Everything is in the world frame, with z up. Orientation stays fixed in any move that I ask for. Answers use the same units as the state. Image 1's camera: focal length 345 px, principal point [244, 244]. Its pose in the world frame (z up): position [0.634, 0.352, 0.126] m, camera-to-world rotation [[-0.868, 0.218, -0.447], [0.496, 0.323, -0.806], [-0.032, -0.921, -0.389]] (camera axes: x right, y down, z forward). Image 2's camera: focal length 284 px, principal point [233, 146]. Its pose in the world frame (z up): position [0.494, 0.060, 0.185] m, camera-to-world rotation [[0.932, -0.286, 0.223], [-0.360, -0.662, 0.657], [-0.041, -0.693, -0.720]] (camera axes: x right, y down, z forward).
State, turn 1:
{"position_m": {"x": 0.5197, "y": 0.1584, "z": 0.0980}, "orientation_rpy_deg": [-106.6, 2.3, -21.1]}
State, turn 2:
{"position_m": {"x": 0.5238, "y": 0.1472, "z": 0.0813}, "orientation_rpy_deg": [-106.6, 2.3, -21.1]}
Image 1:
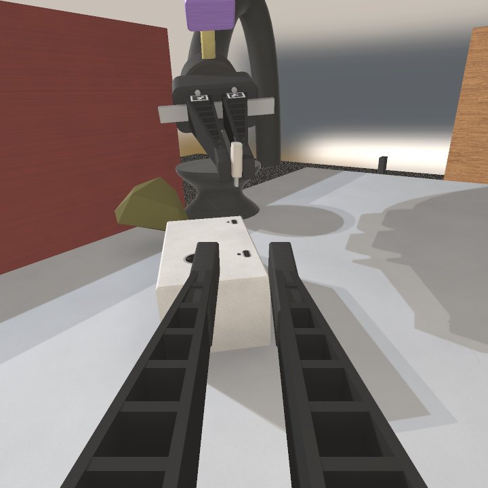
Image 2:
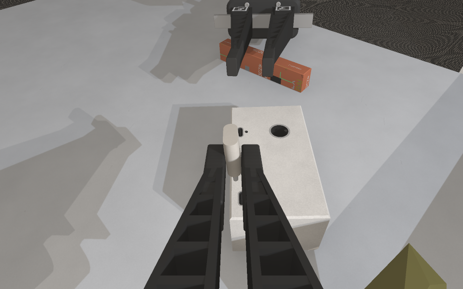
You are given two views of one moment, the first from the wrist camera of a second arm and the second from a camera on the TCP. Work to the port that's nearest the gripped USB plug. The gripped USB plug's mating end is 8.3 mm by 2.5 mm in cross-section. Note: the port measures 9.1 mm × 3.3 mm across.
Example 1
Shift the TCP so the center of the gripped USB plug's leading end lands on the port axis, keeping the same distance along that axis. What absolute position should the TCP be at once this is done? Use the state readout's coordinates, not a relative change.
{"x": 0.5272, "y": 0.1488, "z": 0.0813}
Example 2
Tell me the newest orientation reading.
[-106.6, 2.3, -21.1]
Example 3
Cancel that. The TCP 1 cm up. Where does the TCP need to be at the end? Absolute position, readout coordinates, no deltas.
{"x": 0.5238, "y": 0.1472, "z": 0.0913}
